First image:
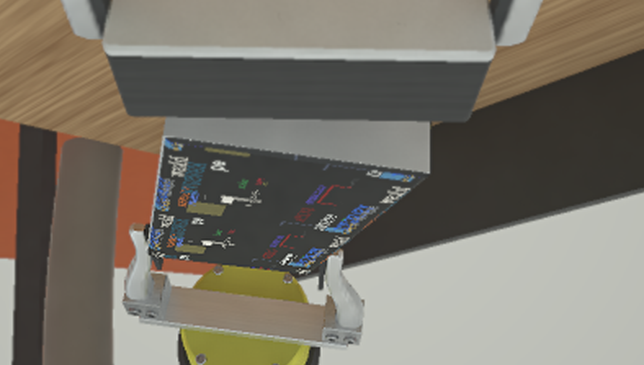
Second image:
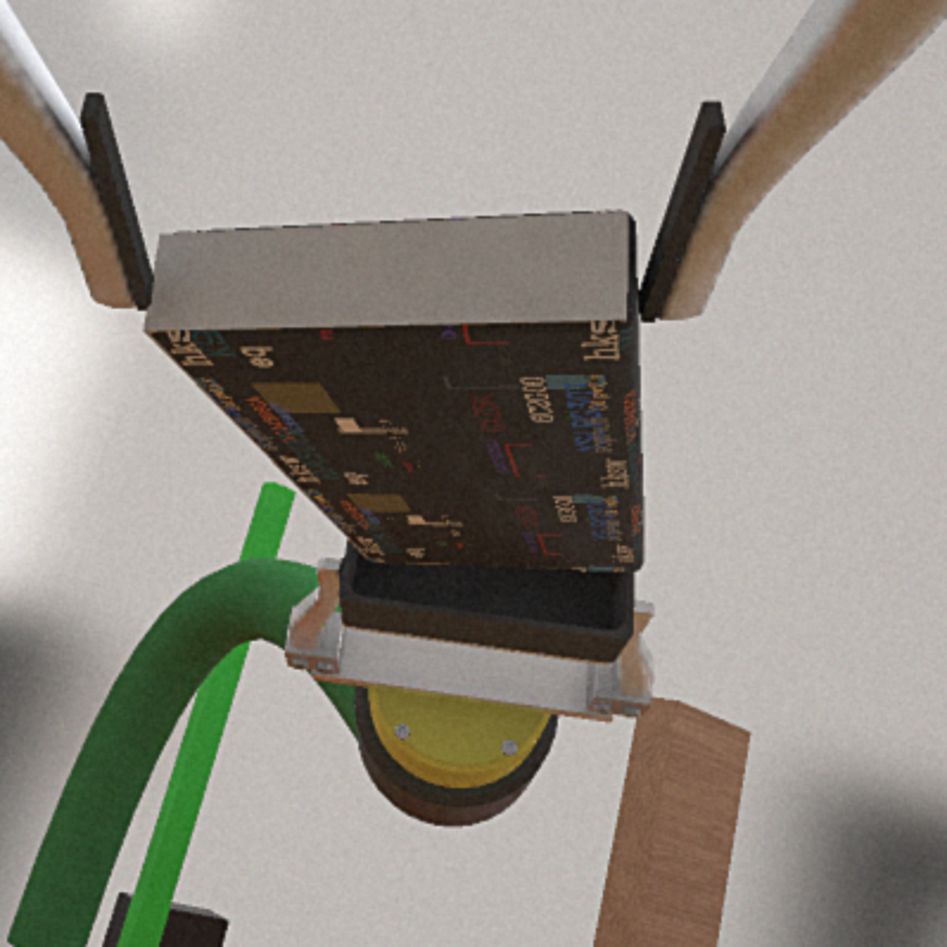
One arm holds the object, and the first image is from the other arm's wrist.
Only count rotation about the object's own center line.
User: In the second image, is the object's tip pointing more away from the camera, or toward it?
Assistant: away
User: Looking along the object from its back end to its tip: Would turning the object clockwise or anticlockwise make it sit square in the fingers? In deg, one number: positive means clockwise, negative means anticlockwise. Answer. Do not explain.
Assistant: -3.3
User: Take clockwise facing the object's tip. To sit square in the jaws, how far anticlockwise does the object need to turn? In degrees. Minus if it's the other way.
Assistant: -3.3
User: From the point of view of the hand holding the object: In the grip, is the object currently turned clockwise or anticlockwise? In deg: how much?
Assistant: clockwise, 3.3°
